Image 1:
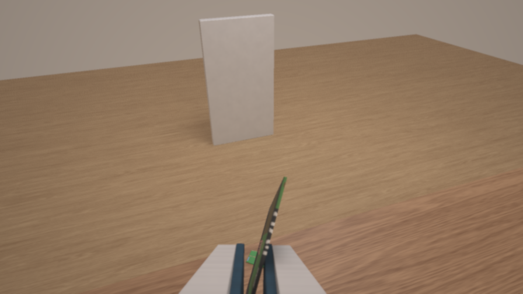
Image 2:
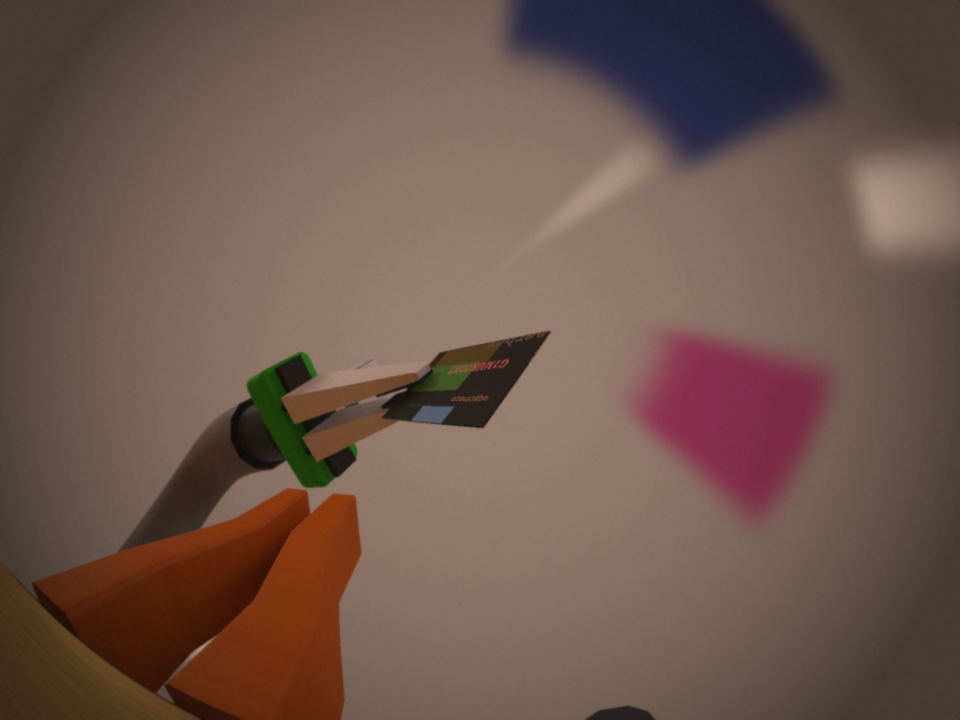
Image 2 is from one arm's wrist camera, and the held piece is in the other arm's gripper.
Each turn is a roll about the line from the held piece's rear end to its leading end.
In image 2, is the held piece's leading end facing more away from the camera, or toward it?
toward
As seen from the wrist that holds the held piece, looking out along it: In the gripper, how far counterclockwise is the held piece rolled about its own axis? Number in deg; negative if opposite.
-16
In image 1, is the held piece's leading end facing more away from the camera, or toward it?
away
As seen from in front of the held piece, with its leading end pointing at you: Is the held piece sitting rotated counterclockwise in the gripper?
yes
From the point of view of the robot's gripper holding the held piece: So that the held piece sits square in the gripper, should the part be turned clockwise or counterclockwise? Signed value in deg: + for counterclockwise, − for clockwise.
16
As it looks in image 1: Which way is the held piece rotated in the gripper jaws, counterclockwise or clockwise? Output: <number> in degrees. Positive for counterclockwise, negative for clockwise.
-16
